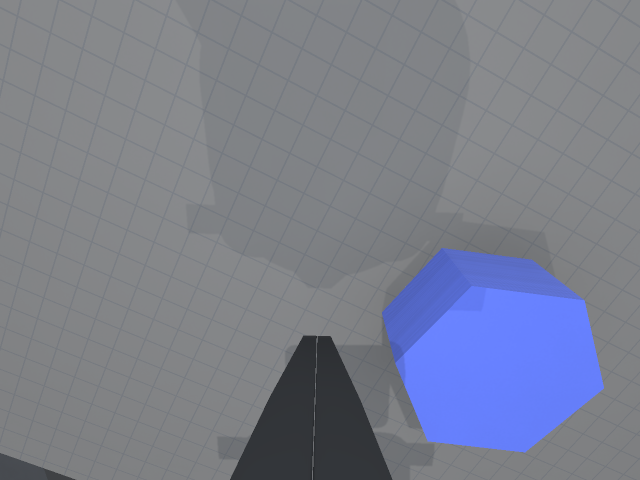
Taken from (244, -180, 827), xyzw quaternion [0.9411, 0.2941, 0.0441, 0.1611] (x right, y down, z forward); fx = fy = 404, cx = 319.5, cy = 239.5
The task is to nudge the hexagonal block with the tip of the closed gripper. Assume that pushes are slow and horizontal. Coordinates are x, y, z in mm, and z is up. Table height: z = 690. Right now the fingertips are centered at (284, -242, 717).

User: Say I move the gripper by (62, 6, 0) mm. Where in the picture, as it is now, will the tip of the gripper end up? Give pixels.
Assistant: (477, 418)

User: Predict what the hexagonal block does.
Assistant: It slides, and turns counterclockwise by about 30° (seen from above).

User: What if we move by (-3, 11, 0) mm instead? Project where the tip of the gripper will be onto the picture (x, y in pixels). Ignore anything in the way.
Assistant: (328, 311)

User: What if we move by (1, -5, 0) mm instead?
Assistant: (310, 356)

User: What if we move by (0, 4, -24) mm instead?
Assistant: (324, 297)
